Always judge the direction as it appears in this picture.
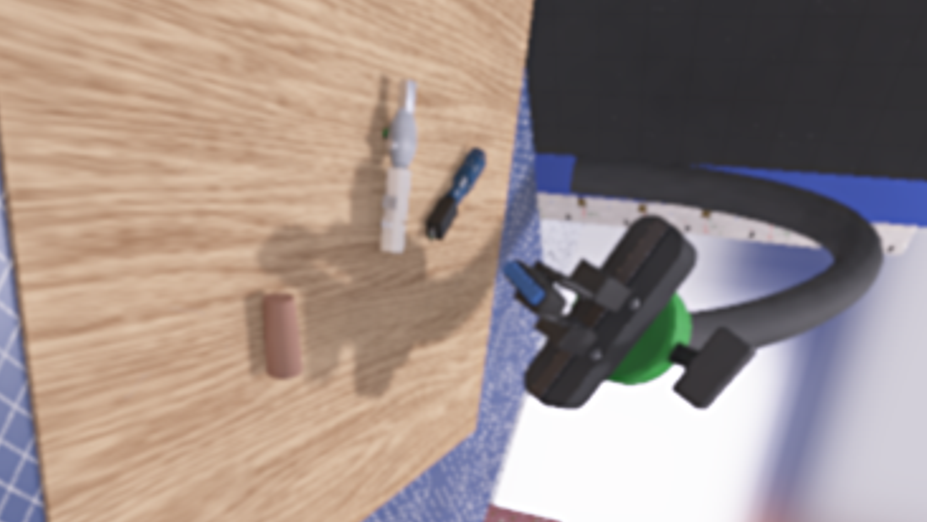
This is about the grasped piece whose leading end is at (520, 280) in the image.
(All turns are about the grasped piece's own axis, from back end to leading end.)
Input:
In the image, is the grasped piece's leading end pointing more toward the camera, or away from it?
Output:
Toward
